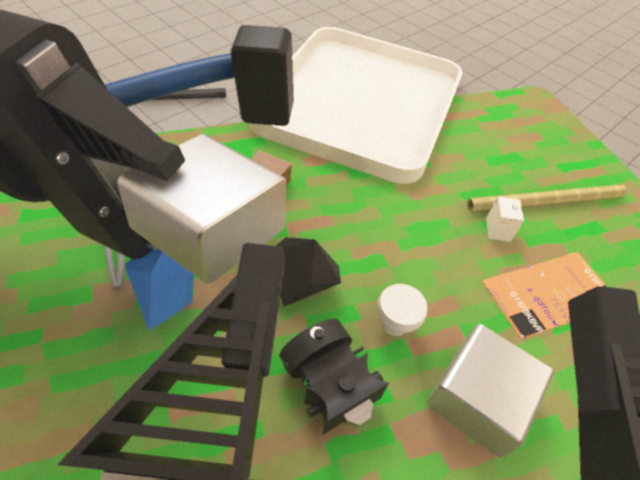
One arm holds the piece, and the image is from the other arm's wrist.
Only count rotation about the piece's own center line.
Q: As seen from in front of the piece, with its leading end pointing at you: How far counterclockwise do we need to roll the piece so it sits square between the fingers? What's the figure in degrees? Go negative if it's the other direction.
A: 15
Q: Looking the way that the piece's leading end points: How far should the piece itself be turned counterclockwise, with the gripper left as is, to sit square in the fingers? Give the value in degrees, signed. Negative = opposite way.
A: -15
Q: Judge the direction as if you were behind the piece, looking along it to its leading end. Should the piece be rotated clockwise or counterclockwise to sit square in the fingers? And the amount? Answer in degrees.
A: 15° clockwise
